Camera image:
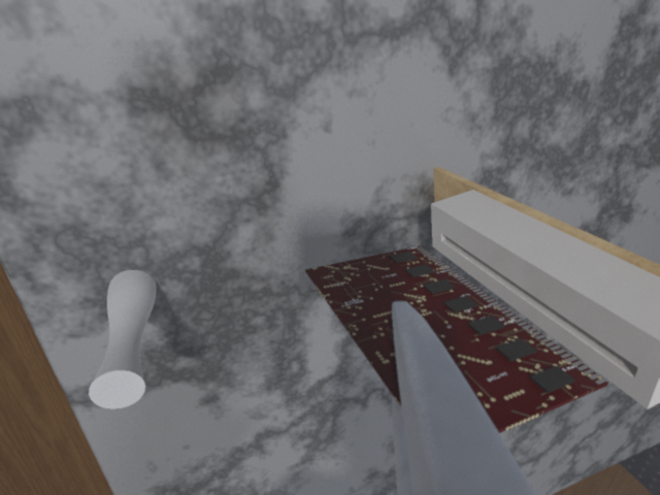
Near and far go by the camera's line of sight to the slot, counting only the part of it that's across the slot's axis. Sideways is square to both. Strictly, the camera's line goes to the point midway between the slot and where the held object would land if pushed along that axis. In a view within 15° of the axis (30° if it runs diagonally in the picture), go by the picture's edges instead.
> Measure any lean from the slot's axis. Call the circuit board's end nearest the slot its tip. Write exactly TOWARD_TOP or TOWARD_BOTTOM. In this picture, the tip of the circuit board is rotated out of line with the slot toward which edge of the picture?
TOWARD_BOTTOM

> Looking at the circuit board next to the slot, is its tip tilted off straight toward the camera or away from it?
Its tip is tilted off away from the camera.

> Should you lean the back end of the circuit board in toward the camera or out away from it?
away

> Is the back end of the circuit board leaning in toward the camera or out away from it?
toward
